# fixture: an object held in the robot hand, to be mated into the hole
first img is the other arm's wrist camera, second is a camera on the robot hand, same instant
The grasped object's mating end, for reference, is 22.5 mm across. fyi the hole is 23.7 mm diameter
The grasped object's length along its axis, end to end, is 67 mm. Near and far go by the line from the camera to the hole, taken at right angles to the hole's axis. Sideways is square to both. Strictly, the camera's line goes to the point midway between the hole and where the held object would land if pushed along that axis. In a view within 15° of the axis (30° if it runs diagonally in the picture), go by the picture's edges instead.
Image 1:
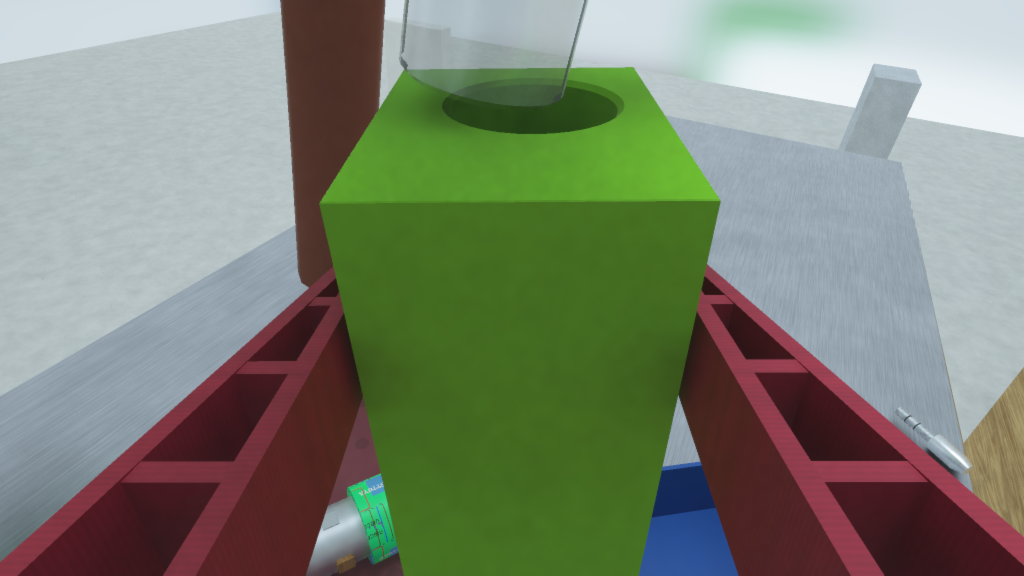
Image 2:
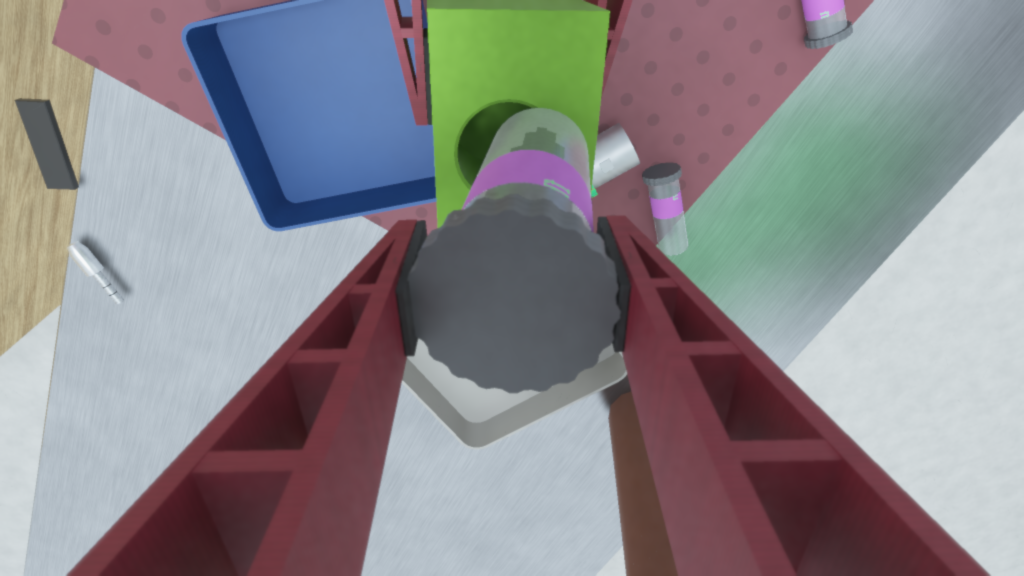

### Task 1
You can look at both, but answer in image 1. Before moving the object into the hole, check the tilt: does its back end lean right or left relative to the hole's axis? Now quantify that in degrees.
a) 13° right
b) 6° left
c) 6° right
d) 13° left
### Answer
a
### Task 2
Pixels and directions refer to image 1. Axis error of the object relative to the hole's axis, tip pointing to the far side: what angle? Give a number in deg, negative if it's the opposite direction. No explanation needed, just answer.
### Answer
1
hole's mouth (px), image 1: (532, 102)
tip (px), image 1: (481, 81)
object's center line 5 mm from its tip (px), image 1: (488, 43)
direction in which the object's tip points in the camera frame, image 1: [-0.21, 0.79, 0.58]
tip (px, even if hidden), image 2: (539, 156)
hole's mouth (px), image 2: (507, 154)
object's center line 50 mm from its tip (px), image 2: (521, 252)
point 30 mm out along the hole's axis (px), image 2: (526, 204)
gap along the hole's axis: 3.0 mm
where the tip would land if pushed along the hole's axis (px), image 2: (537, 152)
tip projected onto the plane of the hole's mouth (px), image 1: (482, 103)
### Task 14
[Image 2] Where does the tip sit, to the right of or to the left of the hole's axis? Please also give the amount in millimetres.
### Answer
right, 6.4 mm
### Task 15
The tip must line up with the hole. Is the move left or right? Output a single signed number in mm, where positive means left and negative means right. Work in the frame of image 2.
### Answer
6.4
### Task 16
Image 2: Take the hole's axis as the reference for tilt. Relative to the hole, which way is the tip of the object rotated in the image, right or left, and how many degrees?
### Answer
Right, 11 degrees
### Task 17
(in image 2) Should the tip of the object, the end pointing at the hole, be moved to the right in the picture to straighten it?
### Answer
No
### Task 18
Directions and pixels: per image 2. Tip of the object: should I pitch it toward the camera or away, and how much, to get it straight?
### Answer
Toward, 7°
